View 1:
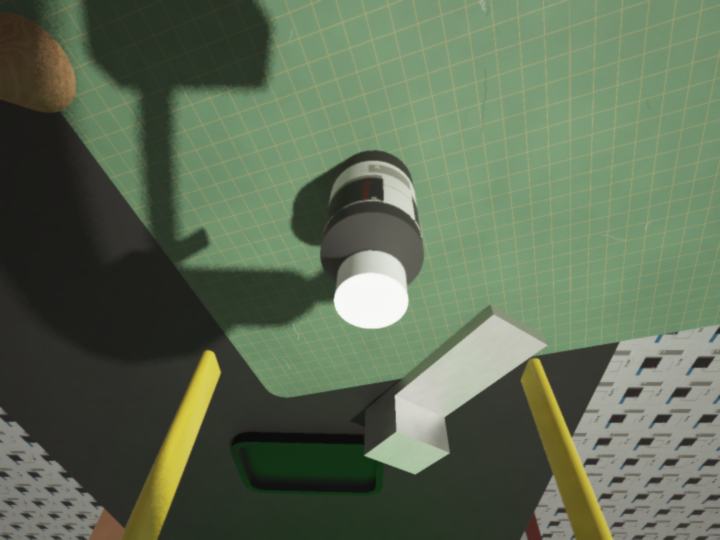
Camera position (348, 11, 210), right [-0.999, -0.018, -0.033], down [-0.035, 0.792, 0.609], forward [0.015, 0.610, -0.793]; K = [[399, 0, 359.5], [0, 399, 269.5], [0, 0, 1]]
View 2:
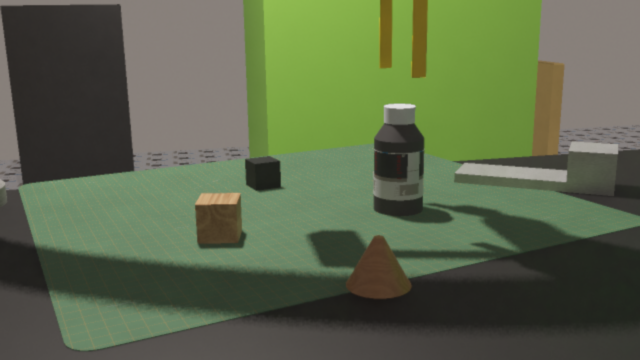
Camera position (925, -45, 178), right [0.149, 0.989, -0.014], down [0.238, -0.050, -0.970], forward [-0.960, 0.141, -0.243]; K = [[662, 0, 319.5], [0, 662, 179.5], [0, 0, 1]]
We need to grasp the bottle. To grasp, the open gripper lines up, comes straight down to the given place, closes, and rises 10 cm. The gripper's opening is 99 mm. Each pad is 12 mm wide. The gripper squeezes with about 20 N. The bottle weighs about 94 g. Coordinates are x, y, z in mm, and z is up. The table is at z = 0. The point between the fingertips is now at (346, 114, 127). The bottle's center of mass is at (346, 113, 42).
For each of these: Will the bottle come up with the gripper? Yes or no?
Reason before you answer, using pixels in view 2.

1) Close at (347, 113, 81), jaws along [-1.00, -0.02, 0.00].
Open fingertips: (385, 116) and (416, 133)
Their height above the table: 81 mm
Way in: clear.
The fingers overlap it by 16 mm from their tips.
Width at the pads: 27 mm
Once gripped, the pads press on it head-on.
Weight: about 94 g
Center of mass: (398, 165), 0 mm horizontally from the middle of where it's gripped
The pads can hold that.
Answer: Yes
